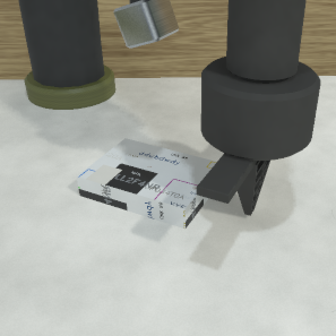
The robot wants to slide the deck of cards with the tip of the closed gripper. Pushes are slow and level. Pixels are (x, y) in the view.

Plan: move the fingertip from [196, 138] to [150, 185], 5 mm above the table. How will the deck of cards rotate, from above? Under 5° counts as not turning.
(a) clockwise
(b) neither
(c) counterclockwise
b
